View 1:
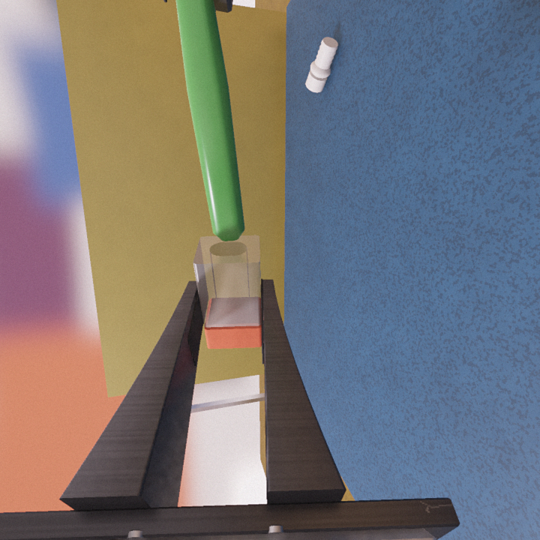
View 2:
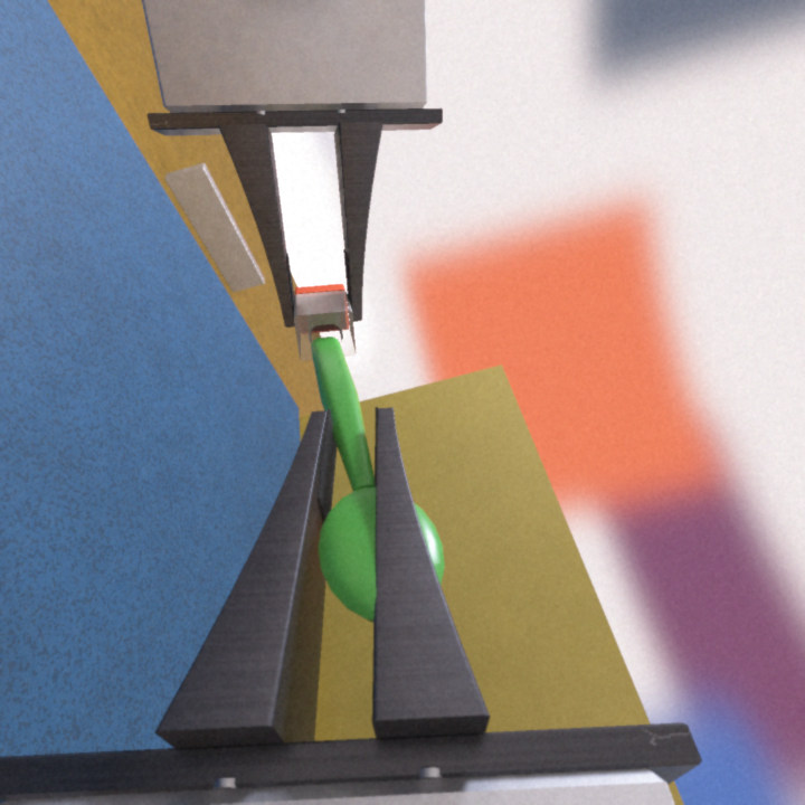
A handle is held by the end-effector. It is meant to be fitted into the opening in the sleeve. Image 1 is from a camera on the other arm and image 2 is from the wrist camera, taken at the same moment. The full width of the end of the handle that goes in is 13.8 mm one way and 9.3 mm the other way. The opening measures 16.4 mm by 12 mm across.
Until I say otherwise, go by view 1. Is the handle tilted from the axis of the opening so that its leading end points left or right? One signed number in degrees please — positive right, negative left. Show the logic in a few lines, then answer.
Leading end at (230, 237)
50 mm back along its center line: (211, 112)
If it were straight, that would be at (219, 111)
The difference has a component of 7.9 px left
At about 2.92 px/mm, that's 7.9 / 2.92 = 2.7 mm
Its back end leans asin(2.7 / 50) = 3° that way, so its leading end points right
Final answer: +3
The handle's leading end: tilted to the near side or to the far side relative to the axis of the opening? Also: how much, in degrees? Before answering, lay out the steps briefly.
Leading end at (230, 237)
50 mm back along its center line: (211, 112)
If it were straight, that would be at (219, 111)
The difference has a component of 0.3 px to the near side
At about 0.48 px/mm, that's 0.3 / 0.48 = 0.6 mm
Its back end leans asin(0.6 / 50) = 1° that way, so its leading end points to the far side
Final answer: 1 degree to the far side
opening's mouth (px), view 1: (228, 248)
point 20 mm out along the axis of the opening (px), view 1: (224, 206)
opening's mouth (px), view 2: (326, 336)
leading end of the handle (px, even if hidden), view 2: (324, 343)
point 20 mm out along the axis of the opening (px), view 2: (328, 352)
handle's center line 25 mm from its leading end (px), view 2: (330, 363)
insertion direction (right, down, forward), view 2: [-0.18, -0.47, 0.86]
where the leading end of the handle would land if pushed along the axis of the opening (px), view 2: (324, 340)
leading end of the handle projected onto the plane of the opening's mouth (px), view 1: (230, 246)
